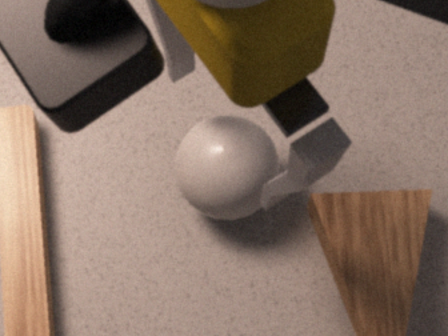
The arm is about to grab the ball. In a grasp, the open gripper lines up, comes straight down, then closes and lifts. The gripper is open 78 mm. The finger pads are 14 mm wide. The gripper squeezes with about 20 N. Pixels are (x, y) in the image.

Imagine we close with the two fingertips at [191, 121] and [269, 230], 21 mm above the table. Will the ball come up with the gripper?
Yes
